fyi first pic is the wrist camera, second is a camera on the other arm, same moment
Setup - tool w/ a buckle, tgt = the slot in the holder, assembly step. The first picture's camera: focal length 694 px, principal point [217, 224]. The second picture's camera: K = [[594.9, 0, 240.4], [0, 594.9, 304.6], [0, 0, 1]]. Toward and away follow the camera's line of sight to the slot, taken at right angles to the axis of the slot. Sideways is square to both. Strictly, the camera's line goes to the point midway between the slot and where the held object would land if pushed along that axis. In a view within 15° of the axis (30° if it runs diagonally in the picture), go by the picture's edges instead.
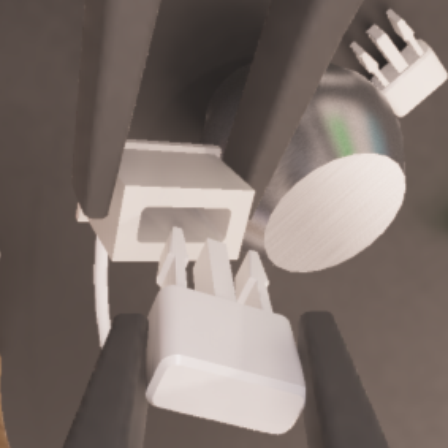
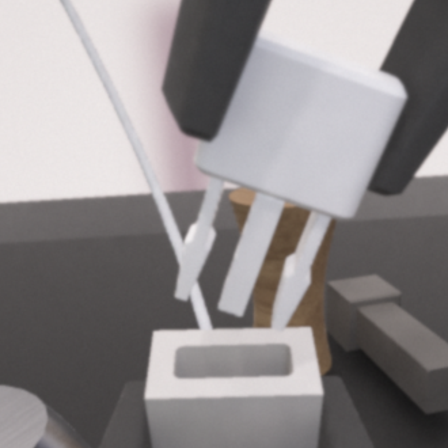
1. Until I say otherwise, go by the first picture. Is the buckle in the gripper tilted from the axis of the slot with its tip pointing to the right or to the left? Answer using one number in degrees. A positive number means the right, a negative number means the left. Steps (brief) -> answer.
Tip at [209, 254]
30 mm back along its center line: [223, 355]
If it were straight, that would be at [280, 342]
The difference has a component of 52.6 px to the left
At about 6.12 px/mm, that's 52.6 / 6.12 = 8.6 mm
Its tail end leans asin(8.6 / 30) = 17° that way, so its tip points to the right
Final answer: 17
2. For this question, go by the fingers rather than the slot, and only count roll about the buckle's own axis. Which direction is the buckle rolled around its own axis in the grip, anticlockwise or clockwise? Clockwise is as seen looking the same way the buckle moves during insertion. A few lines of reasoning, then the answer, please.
Across its tip, its midline runs from [166, 241] to [250, 267]
Square in the fingers, that would run from [163, 257] to [254, 252]
So it's rolled about 23° clockwise
Final answer: Clockwise
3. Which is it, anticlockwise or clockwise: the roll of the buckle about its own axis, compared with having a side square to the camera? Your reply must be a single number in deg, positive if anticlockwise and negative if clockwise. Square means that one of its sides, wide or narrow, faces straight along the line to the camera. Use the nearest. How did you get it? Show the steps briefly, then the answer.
Across its tip, its midline runs from [166, 241] to [250, 267]
Square to the camera, that would run from [163, 261] to [254, 248]
So it's rolled about 29° clockwise
Final answer: -29
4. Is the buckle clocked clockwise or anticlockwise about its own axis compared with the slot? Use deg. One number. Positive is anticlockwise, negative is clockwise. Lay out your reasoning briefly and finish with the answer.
Across its tip, its midline runs from [166, 241] to [250, 267]
Matched to the slot, that would run from [164, 247] to [253, 261]
So it's rolled about 9° clockwise
Final answer: -9
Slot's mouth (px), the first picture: [185, 225]
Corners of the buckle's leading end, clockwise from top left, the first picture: [173, 226], [258, 252], [243, 282], [159, 257]
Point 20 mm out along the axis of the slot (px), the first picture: [223, 272]
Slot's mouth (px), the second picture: [233, 360]
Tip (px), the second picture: [231, 303]
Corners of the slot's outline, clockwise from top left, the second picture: [175, 346], [290, 343], [294, 376], [172, 379]
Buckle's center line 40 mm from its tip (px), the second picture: [320, 56]
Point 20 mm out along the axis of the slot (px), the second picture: [231, 269]
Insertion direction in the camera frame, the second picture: [0.01, 0.78, 0.62]
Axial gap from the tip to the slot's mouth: 13.1 mm
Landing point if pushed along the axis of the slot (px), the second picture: [233, 360]
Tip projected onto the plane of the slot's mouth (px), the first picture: [185, 225]
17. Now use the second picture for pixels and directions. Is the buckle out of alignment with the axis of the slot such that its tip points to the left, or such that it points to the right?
Left
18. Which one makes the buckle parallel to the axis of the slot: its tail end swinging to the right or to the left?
Left
